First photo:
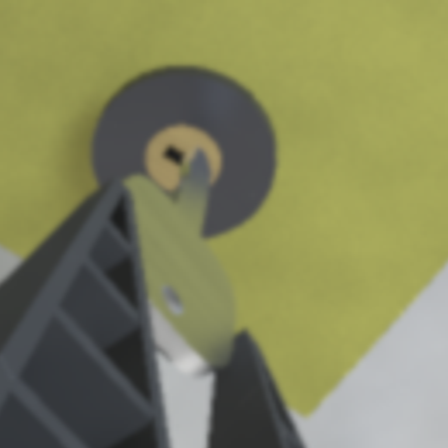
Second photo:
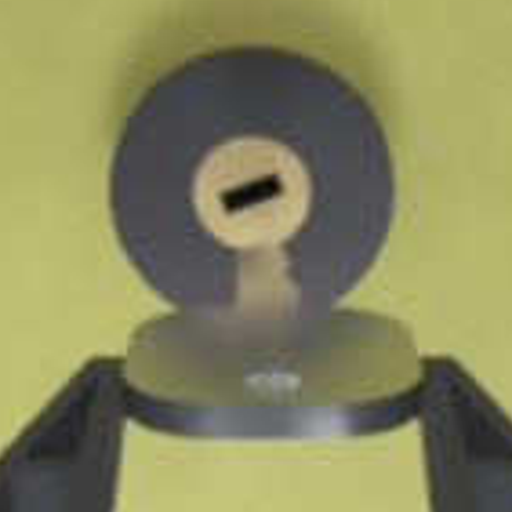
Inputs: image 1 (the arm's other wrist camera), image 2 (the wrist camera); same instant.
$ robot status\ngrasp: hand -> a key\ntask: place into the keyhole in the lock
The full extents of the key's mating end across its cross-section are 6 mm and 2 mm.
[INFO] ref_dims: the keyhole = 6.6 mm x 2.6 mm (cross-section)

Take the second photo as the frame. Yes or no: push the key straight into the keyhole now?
No. Turn the key 21.3 degrees counterclockwise, as seen from its rear end. Move the key 1.7 mm left and 4.7 mm up in the image. Then push it straight in.
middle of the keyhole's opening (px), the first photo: [183, 160]
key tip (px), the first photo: [197, 152]
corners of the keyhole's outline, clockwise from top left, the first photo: [169, 143], [204, 165], [196, 176], [161, 155]
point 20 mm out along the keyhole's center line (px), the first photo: [169, 223]
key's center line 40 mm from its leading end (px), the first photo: [165, 295]
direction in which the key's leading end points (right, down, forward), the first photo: [0.12, -0.45, 0.89]
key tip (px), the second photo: [268, 251]
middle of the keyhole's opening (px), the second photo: [251, 193]
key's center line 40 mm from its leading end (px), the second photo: [272, 389]
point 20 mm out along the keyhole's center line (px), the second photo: [249, 246]
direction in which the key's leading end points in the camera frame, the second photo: [-0.01, -0.26, 0.97]
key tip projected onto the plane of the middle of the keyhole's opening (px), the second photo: [268, 236]
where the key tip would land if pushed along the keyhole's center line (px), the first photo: [200, 137]

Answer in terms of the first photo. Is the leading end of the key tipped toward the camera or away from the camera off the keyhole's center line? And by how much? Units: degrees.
away, 0.3 degrees

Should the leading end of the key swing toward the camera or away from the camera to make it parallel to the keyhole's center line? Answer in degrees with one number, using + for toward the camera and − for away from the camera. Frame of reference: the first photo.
0.3

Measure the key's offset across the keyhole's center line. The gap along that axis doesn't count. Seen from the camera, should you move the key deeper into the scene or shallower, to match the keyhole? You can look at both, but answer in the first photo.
Deeper

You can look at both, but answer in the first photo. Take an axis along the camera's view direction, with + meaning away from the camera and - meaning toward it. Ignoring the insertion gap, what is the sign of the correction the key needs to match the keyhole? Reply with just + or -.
+
